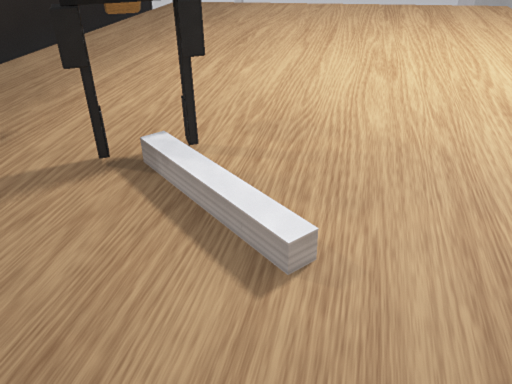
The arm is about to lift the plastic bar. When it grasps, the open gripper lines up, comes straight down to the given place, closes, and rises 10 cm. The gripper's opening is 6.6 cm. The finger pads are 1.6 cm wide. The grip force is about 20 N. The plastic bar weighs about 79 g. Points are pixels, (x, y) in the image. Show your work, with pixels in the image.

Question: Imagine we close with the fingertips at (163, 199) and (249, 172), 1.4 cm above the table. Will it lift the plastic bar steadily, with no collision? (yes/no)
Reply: Way in: clear.
The fingers overlap it by 0.8 cm from their tips.
Width at the pads: 2.2 cm
Once gripped, the pads press on it head-on.
Weight: about 79 g
Center of mass: (213, 188), 0.1 cm horizontally from the middle of where it's gripped
The pads can hold that.
Answer: yes
